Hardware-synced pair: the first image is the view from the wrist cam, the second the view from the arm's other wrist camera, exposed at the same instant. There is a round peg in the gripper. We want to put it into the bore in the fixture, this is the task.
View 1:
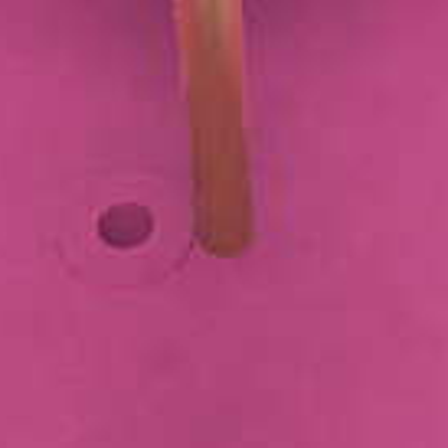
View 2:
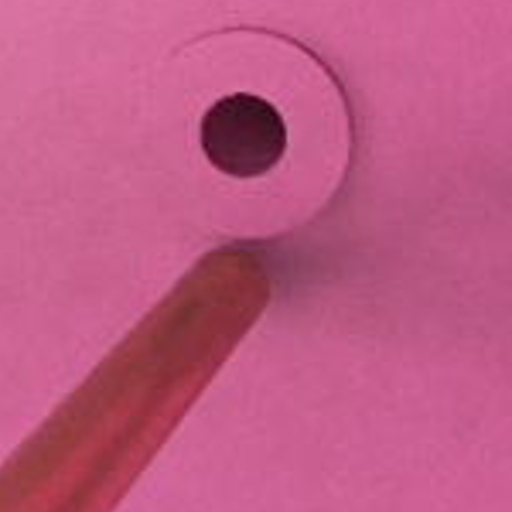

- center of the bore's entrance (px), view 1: [125, 224]
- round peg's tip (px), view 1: [226, 233]
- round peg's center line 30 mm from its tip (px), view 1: [211, 45]
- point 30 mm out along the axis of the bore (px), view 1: [104, 14]
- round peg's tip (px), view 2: [229, 287]
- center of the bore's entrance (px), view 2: [243, 135]
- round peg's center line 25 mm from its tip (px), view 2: [71, 472]
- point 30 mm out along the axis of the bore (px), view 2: [104, 323]
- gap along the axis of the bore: 0 mm
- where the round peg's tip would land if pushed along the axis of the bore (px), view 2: [230, 284]
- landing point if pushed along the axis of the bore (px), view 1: [226, 235]
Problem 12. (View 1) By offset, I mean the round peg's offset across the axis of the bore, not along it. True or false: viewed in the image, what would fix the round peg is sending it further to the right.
False
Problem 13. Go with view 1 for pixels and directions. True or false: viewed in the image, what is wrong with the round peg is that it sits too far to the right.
True
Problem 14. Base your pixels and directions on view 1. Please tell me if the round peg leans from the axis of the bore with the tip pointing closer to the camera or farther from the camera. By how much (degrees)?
farther, 5°
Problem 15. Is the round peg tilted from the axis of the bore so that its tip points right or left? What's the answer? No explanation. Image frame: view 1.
right
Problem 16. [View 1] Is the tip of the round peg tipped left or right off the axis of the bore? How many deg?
right, 2°
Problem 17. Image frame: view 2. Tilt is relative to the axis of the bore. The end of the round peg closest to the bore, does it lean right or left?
It leans right.
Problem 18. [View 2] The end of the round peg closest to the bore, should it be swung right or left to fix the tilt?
It should be swung left.
